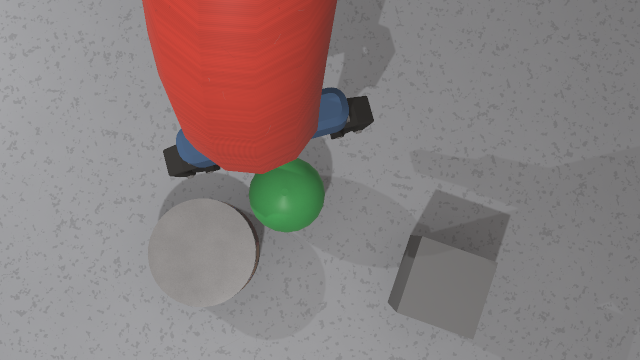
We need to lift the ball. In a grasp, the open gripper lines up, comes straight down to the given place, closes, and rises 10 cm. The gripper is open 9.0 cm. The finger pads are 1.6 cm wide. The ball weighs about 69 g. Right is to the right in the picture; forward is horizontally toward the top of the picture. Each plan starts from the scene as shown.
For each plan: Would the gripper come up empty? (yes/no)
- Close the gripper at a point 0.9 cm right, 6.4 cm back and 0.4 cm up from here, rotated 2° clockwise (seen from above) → yes
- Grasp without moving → yes
